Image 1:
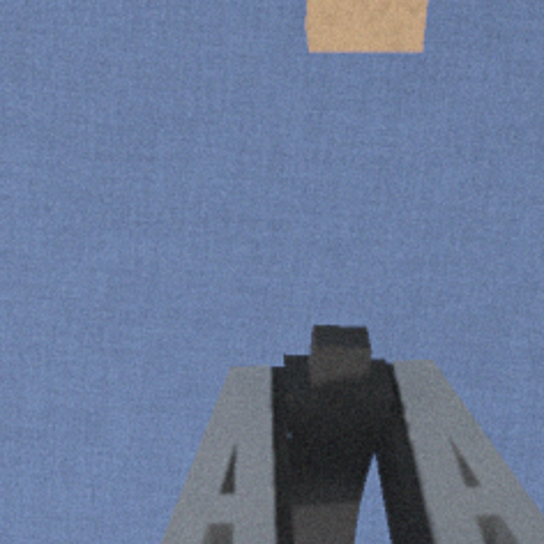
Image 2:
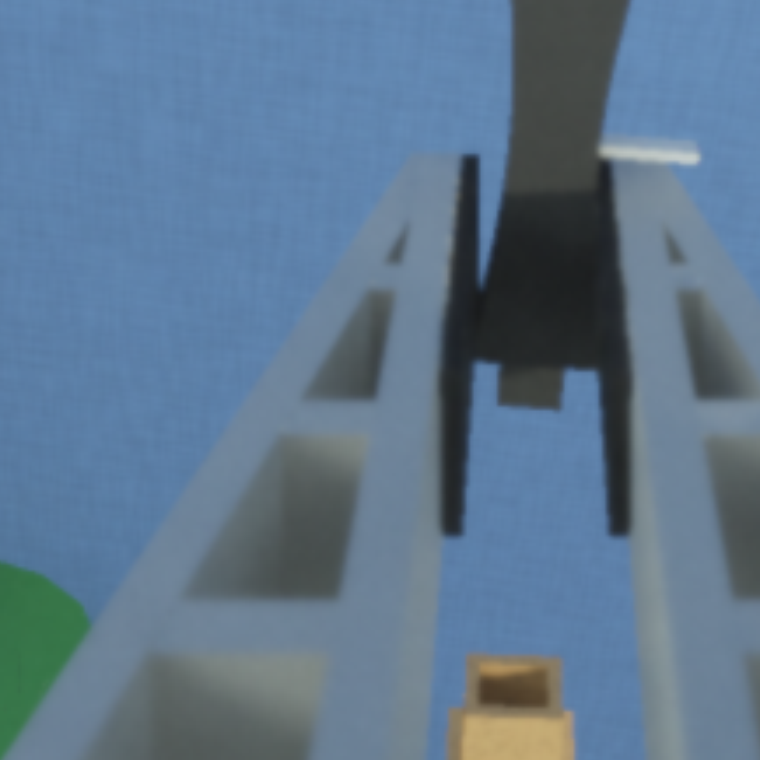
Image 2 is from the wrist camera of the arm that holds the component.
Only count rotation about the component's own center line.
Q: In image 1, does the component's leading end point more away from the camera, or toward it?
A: toward

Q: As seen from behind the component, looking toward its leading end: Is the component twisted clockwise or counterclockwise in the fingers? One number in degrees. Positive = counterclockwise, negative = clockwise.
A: +0.4
